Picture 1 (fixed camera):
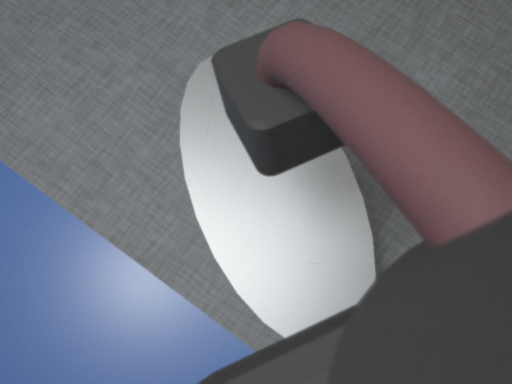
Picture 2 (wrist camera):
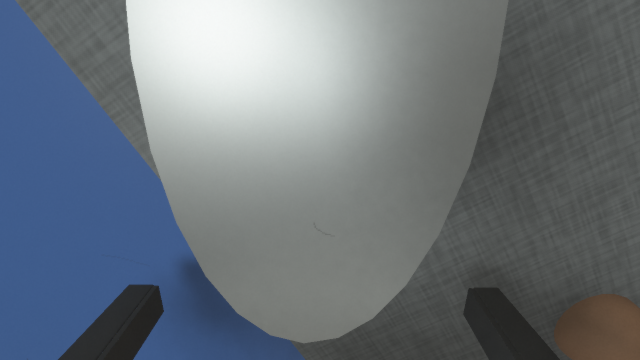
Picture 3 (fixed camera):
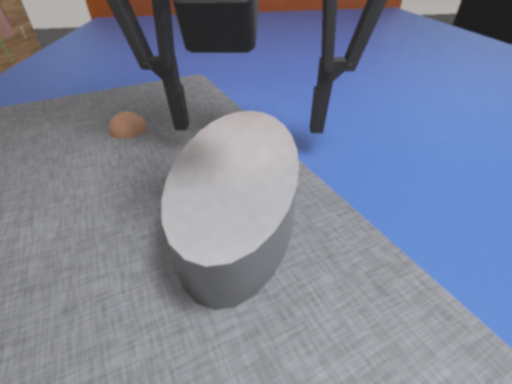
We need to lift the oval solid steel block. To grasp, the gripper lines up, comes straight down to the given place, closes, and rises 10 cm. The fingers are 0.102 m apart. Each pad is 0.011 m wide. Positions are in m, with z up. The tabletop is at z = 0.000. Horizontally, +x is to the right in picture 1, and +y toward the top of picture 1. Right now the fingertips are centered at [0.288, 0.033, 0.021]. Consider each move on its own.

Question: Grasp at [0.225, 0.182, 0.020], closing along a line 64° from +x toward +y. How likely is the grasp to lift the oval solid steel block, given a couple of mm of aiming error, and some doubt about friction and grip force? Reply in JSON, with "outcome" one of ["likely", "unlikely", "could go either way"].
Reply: {"outcome": "unlikely"}

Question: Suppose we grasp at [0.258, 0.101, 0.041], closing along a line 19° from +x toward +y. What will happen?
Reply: The fingers miss it, and close on air.

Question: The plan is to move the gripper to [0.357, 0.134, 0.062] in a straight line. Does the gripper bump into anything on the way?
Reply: Yes.

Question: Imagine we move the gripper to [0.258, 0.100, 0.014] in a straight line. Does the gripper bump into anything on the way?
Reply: No

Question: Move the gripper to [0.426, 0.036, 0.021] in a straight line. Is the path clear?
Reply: Yes

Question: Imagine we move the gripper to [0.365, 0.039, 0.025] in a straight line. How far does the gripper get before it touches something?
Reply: All the way
